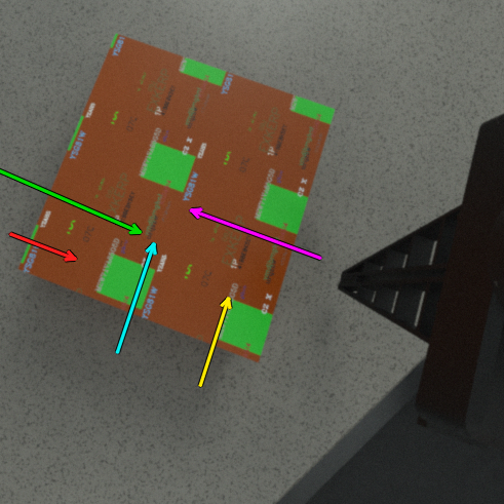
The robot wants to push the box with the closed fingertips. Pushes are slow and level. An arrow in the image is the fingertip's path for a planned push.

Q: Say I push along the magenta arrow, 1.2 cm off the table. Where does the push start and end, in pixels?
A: From (320, 257) to (191, 210)

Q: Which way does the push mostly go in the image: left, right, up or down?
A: left

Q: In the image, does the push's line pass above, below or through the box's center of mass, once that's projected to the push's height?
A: Through it

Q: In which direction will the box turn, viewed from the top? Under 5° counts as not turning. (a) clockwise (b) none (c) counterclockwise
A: b
